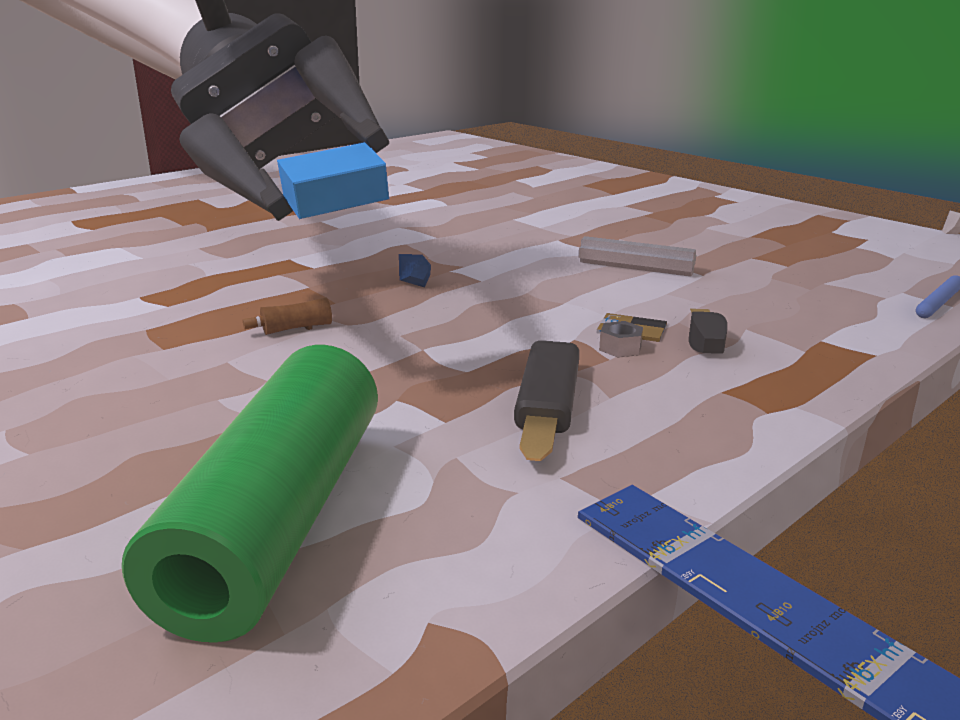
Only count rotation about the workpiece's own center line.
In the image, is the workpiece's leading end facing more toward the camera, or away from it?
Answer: Toward
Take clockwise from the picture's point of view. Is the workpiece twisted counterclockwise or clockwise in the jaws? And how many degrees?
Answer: Clockwise, 24°
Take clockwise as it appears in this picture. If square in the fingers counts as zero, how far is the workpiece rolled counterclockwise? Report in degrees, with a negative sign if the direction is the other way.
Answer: -24
